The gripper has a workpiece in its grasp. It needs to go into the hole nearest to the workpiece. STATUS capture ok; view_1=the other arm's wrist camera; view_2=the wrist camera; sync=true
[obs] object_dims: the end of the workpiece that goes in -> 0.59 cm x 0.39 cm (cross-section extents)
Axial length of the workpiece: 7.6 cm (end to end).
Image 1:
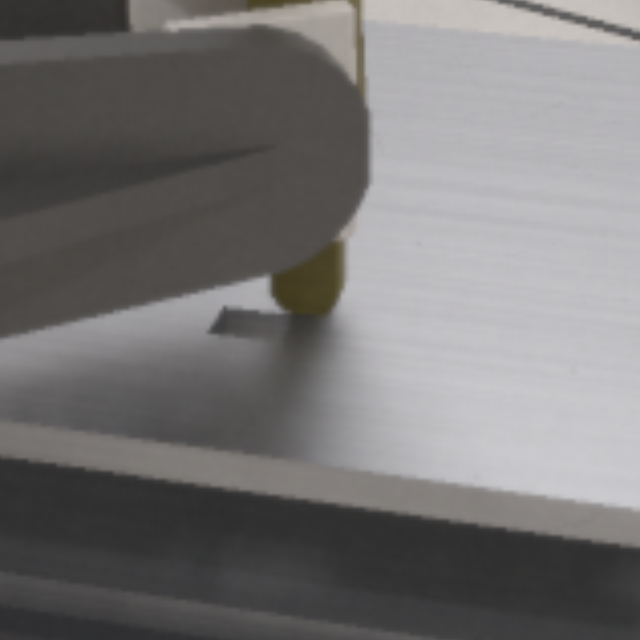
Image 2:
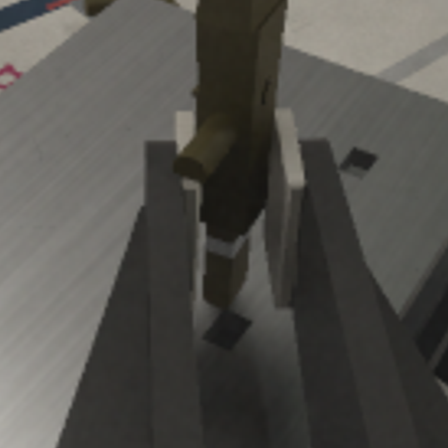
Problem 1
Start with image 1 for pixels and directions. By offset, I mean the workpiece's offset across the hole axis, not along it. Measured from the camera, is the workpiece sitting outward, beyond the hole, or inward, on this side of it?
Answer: Outward
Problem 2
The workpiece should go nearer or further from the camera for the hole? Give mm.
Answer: Nearer, 1.4 mm.
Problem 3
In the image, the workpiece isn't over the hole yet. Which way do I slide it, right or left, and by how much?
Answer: Left, 5.0 mm
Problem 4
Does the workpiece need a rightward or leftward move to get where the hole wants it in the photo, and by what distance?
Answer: Leftward, 5.0 mm
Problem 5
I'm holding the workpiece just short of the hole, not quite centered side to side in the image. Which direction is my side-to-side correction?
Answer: Leftward.
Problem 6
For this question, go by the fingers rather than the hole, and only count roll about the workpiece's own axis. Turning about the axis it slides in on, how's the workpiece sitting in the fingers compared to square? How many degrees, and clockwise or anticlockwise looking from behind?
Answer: 28 degrees clockwise
